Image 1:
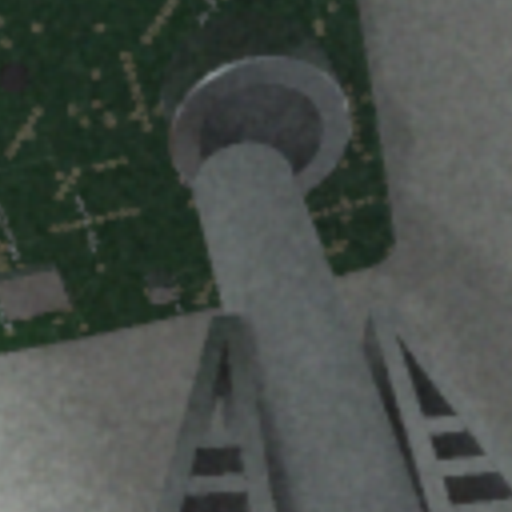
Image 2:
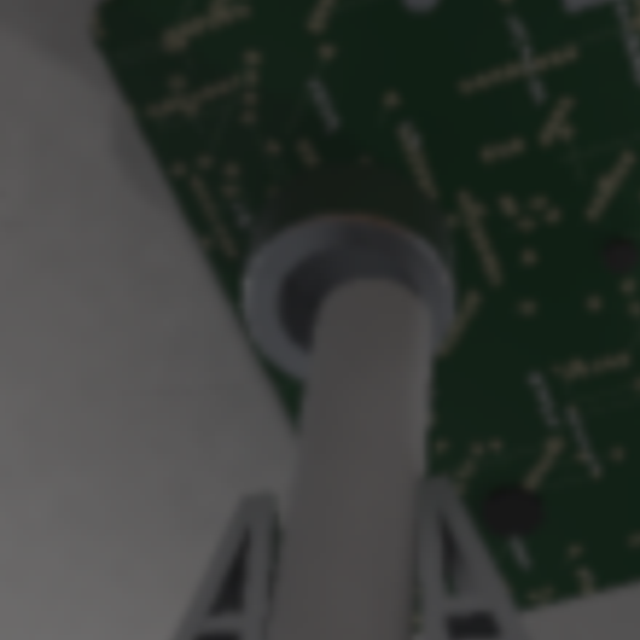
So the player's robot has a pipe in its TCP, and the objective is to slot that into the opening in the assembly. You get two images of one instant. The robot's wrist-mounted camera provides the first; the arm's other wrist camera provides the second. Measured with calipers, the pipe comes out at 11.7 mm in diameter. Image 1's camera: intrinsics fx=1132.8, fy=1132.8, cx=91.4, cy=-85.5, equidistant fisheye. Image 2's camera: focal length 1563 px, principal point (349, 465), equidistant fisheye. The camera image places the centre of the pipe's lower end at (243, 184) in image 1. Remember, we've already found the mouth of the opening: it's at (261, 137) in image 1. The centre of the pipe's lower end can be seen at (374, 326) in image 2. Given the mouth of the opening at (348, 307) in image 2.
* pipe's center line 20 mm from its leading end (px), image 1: (279, 296)
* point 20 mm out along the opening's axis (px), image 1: (292, 241)
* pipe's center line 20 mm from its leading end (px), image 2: (360, 454)
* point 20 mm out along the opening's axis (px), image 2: (339, 426)
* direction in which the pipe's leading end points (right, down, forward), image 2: [0.08, -0.65, 0.76]
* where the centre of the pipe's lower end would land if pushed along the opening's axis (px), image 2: (376, 289)
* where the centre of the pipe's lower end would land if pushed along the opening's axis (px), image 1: (234, 152)

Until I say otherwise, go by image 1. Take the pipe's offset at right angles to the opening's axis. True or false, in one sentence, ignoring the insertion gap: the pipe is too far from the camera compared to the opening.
True, it is too far from the camera.

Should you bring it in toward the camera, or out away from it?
In toward the camera

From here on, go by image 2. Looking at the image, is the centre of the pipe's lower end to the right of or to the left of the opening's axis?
right

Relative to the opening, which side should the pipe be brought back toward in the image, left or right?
Left

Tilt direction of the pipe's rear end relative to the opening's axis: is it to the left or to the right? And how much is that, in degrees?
2 degrees left
